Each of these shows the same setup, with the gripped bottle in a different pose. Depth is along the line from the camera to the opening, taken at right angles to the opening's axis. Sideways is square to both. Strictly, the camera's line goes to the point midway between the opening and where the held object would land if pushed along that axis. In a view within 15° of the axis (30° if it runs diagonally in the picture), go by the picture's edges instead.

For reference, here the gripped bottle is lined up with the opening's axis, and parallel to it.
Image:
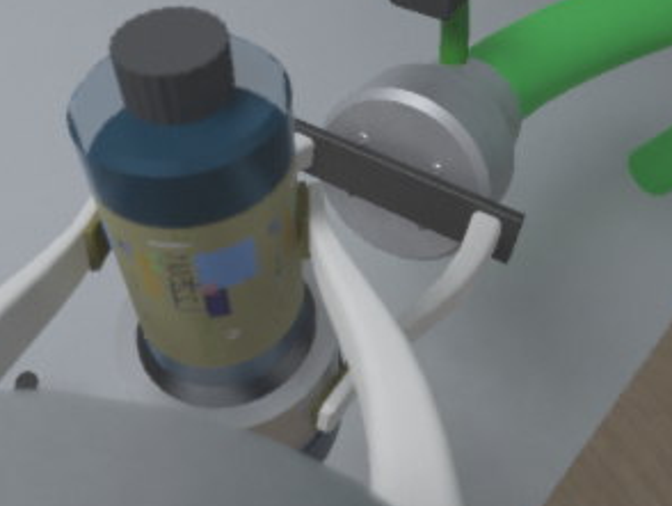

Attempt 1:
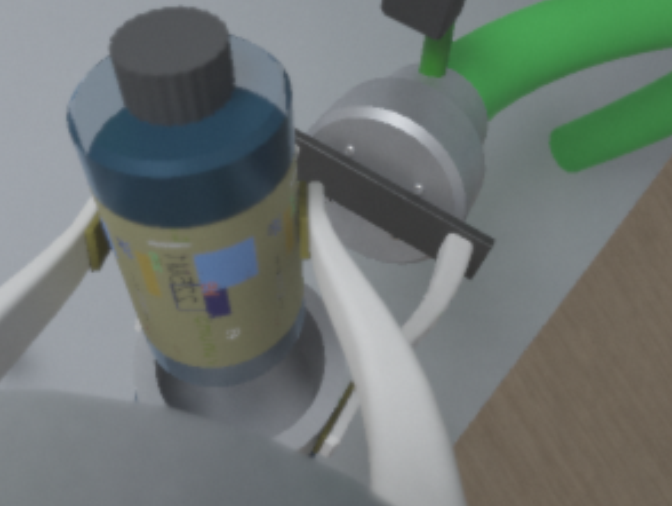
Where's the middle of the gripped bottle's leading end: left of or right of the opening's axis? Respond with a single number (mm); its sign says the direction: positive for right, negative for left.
-6

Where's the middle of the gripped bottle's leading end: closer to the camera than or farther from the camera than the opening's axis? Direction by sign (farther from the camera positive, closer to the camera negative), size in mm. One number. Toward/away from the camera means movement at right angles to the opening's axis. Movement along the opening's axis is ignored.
3

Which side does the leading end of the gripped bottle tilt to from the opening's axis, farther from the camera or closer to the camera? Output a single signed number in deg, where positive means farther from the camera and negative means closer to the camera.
-7
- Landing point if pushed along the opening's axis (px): x=223, y=343

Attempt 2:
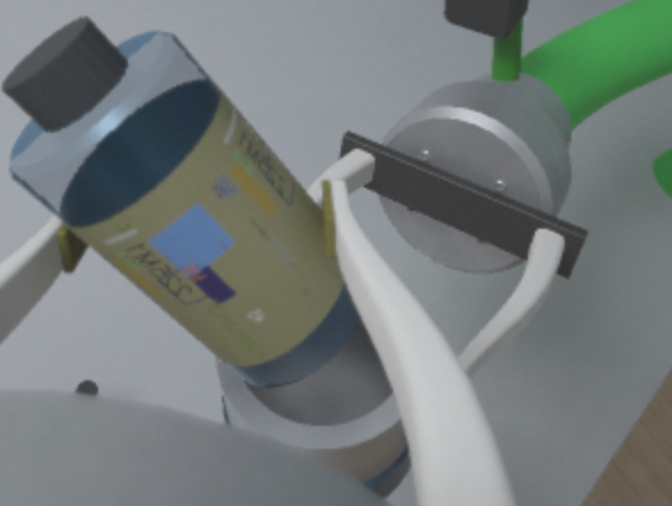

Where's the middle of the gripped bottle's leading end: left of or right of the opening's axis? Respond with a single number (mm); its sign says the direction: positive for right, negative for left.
-6

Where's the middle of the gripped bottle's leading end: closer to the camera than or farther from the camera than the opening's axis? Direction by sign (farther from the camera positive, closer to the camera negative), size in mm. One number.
-4

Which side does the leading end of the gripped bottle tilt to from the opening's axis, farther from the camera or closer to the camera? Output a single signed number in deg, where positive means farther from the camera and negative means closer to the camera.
-10
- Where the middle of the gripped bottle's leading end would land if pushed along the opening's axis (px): x=304, y=353

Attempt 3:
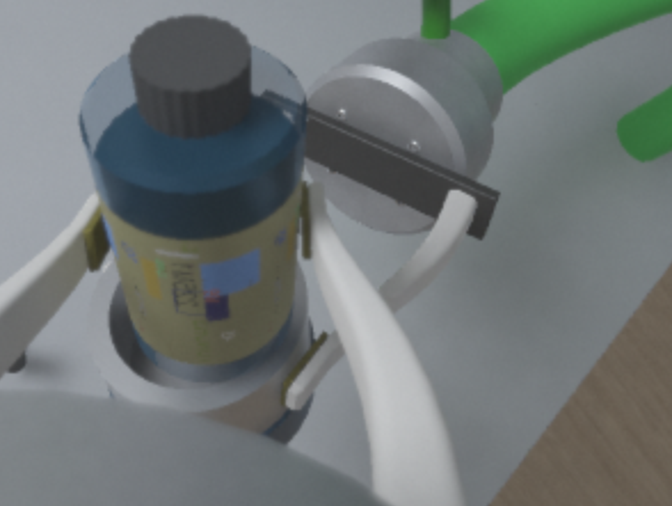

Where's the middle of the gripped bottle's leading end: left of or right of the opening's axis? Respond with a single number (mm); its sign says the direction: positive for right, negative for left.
4

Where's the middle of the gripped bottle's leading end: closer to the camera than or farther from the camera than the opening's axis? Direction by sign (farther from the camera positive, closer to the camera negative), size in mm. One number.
-5
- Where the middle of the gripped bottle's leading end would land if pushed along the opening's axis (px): x=215, y=312

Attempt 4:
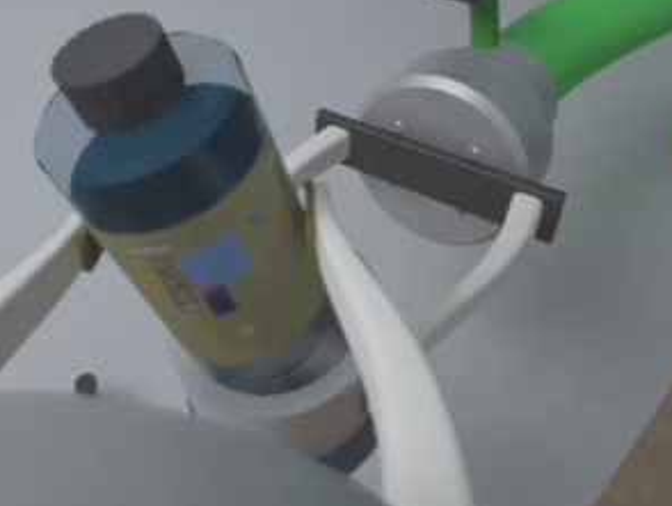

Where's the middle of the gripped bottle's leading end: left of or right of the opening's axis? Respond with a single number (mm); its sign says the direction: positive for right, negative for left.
-3

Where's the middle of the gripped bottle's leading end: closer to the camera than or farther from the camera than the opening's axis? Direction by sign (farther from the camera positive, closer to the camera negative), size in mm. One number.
-3
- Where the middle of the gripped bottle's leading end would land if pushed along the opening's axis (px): x=264, y=322

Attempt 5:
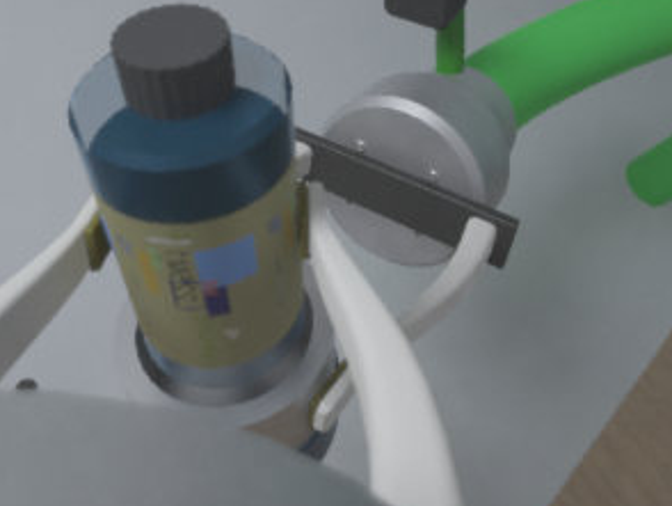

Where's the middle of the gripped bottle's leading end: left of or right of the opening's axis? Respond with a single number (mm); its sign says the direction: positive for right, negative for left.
0

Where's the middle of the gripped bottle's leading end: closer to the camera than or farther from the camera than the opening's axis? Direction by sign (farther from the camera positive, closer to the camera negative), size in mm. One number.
-3

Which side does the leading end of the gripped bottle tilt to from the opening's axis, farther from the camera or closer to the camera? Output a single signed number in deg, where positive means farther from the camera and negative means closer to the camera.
0
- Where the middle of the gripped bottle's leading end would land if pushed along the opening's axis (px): x=228, y=329

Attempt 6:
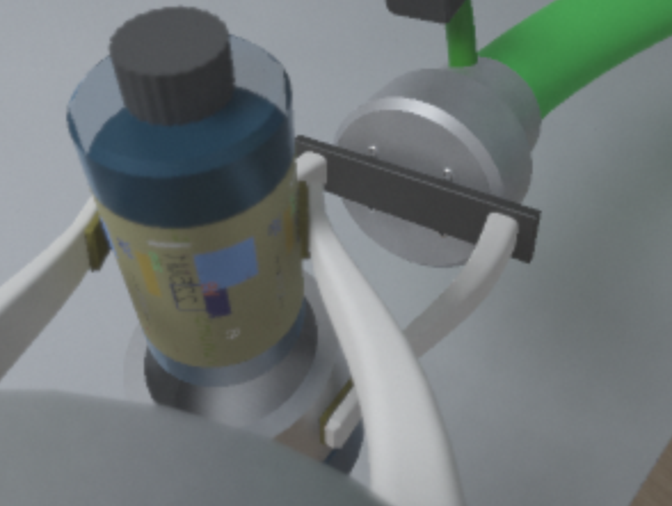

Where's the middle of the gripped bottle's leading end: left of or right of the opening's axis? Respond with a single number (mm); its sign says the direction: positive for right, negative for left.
2

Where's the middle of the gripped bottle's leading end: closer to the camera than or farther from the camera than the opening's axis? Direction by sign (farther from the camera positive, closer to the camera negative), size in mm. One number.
2

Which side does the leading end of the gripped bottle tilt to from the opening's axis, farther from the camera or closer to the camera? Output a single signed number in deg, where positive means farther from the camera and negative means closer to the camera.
5
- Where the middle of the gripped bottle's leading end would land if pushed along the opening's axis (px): x=235, y=335

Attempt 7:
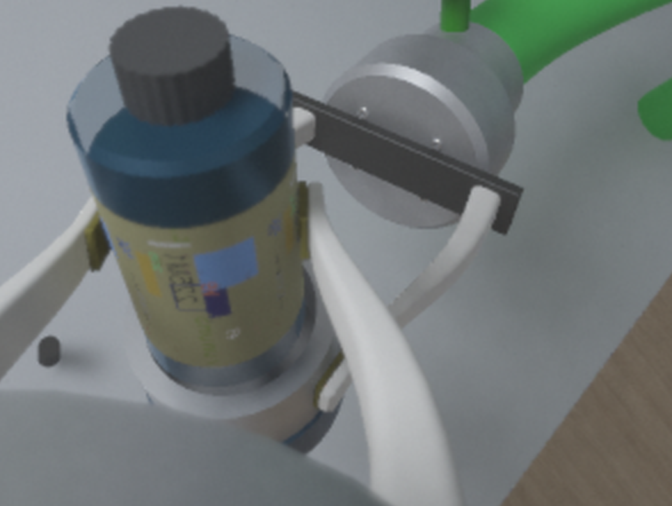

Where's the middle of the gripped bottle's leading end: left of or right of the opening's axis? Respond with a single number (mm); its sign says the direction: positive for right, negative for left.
-2

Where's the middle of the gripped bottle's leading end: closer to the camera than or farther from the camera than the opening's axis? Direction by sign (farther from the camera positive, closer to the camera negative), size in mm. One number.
-6

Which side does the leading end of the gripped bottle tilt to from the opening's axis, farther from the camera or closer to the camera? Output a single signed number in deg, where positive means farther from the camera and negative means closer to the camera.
-5
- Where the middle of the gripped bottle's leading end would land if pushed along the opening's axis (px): x=230, y=328
